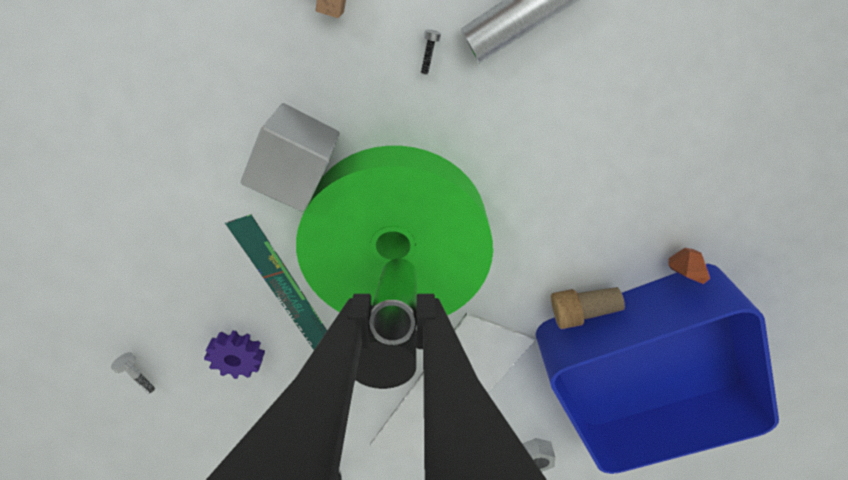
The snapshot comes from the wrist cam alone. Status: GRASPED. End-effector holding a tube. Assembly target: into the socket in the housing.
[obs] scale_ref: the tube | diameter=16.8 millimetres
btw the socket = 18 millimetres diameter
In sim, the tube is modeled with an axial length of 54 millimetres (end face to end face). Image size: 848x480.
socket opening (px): [393, 245]
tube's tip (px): [399, 275]
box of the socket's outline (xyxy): [375, 231, 410, 259]
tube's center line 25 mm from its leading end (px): [396, 294]
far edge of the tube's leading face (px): [398, 292]
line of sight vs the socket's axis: 35°
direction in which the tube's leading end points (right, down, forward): [0.00, -0.21, 0.98]
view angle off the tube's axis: 18°
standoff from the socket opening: 25.6 mm
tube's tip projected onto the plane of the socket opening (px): [400, 244]
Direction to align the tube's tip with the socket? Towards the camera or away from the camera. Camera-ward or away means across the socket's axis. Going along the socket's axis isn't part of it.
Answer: away
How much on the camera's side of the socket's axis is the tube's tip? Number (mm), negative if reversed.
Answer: 1.0
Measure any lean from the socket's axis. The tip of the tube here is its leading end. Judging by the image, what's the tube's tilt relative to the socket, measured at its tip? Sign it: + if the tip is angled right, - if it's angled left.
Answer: 2°
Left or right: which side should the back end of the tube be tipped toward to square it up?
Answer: Right
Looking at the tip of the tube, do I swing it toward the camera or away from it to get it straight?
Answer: Toward
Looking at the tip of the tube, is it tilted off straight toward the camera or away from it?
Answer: Away
